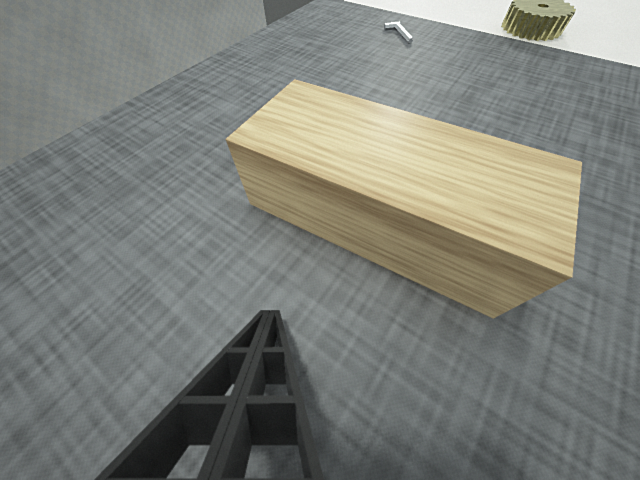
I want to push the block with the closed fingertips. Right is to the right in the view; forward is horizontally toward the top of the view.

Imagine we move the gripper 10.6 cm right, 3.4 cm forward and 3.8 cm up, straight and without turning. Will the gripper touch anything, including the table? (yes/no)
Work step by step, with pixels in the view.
Path of the gripper's tip: (271, 321) to (594, 177)
Height above the table: 0.4 cm to 4.2 cm
After 5.6 cm, a finger hits the block at (424, 244).
Answer: yes
